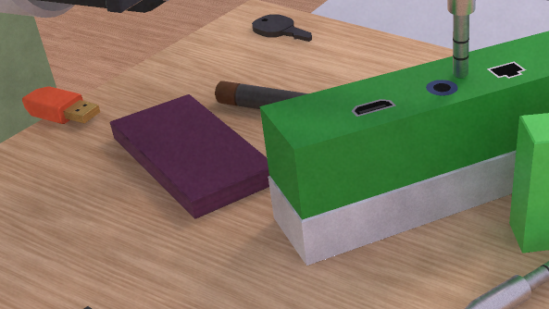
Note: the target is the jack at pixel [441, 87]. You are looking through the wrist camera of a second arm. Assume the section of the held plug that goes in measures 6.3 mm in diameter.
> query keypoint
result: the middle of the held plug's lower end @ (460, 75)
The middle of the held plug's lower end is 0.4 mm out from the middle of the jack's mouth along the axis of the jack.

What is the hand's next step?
Swing the held plug's top 6° farther from the camera, pivoting on its tip. Move the held plug 7.3 mm left and 10.0 mm closer to the camera. Then guide it straight in.
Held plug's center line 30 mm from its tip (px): (461, 8)
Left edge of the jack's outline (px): (433, 87)
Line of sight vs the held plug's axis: 56°
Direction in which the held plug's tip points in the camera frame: [0.02, 0.70, 0.71]
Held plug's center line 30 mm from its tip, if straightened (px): (463, 4)
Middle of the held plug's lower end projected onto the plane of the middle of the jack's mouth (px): (460, 76)
